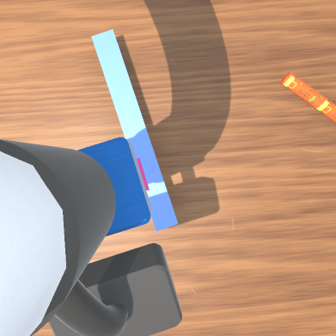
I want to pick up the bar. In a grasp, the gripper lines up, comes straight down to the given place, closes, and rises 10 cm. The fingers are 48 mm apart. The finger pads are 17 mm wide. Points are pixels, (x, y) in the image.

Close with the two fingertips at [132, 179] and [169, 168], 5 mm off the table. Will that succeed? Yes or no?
Yes
